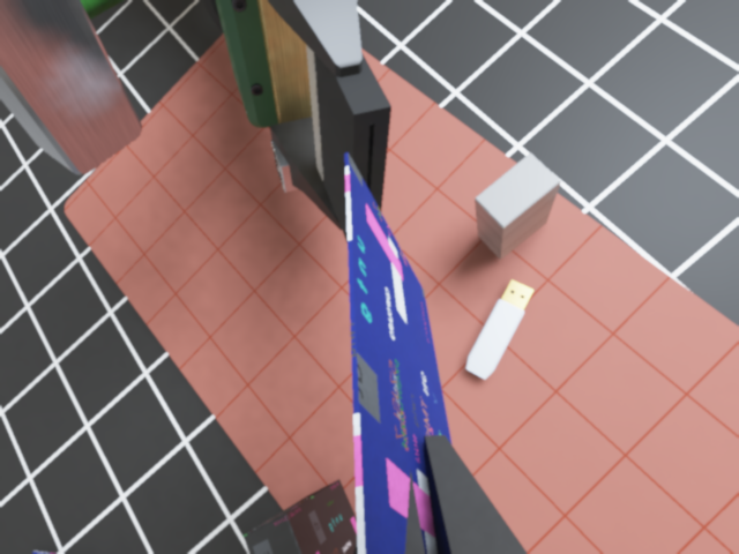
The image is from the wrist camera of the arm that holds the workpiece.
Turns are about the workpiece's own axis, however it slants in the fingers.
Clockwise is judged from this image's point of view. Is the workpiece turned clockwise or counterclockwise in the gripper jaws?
Counterclockwise
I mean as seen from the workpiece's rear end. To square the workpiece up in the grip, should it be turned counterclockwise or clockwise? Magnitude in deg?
23 degrees clockwise
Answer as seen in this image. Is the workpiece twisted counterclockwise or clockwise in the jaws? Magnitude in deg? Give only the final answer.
23 degrees counterclockwise
